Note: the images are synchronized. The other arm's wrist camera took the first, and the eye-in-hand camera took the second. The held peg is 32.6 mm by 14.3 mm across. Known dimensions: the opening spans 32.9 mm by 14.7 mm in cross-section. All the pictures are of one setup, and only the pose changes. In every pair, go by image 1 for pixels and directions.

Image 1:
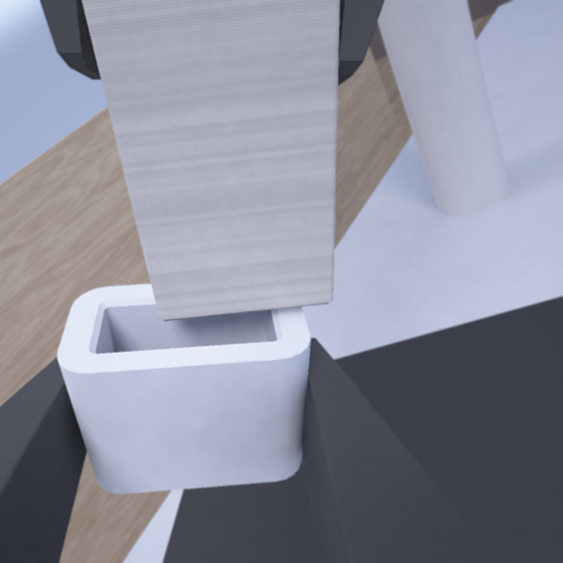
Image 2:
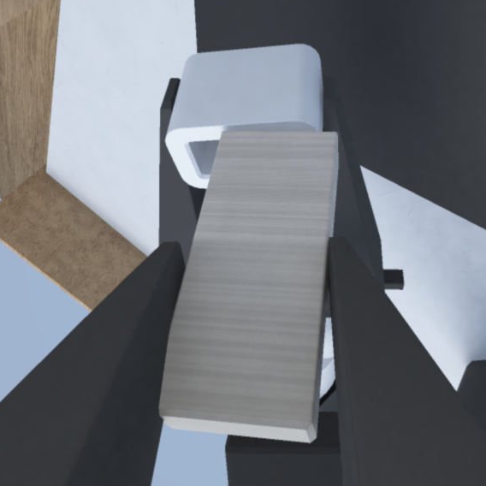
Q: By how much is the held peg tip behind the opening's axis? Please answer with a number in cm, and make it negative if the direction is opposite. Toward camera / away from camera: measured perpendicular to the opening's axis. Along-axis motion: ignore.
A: +0.5
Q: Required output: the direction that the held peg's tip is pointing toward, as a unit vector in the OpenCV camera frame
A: [0.10, 0.78, 0.62]

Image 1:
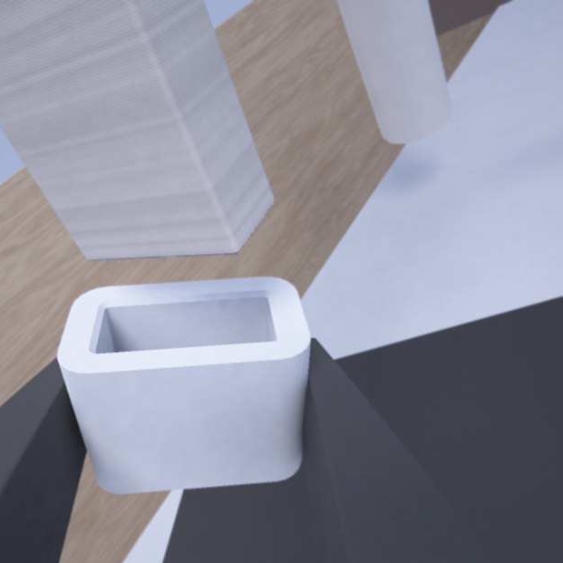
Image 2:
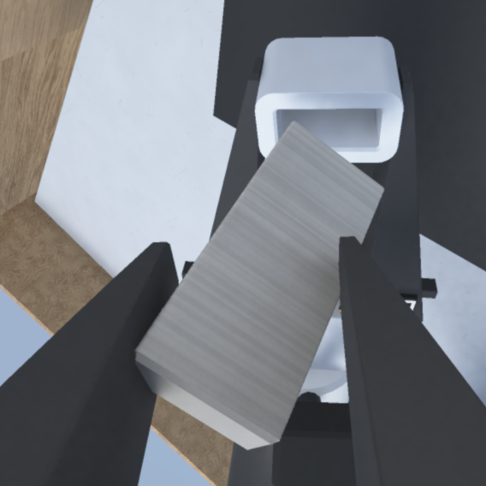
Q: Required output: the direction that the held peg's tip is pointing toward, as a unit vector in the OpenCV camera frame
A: [0.35, 0.73, 0.59]
